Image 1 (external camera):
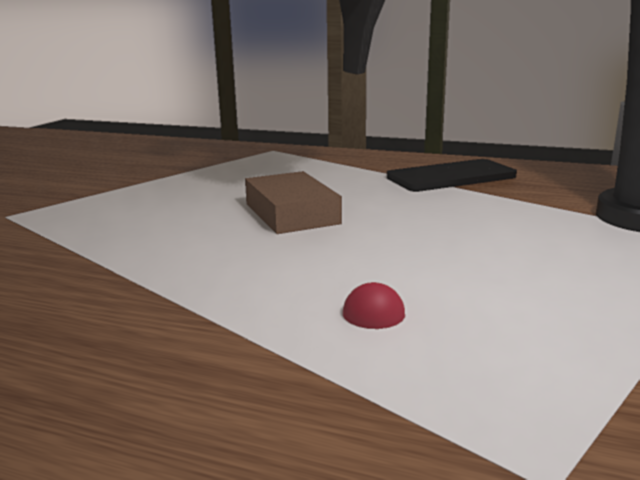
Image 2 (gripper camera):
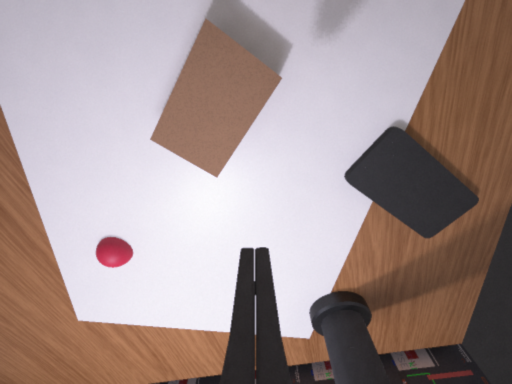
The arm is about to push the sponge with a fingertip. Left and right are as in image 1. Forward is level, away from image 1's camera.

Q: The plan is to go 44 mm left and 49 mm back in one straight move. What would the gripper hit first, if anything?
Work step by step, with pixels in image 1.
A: Path of the gripper's tip: (354, 72) to (306, 79)
Height above the table: 139 mm to 139 mm
Nothing is in the way.
Answer: Nothing
